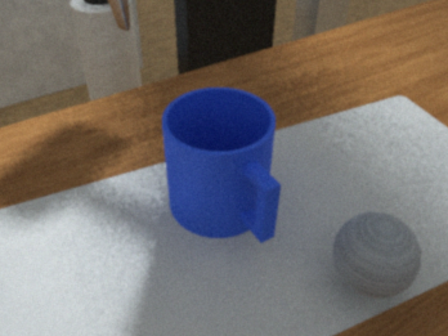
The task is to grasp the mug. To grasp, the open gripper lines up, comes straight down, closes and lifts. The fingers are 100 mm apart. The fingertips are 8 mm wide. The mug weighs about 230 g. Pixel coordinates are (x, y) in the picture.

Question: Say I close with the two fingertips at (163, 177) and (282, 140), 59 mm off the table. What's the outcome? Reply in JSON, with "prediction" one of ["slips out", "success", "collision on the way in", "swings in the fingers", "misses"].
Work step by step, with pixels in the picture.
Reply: Way in: clear.
The fingers overlap it by 28 mm from their tips.
Width at the pads: 80 mm
Once gripped, the pads press on it about 5° from head-on.
Weight: about 230 g
Center of mass: (222, 172), 8 mm horizontally from the middle of where it's gripped
The pads can hold that.
Answer: {"prediction": "success"}
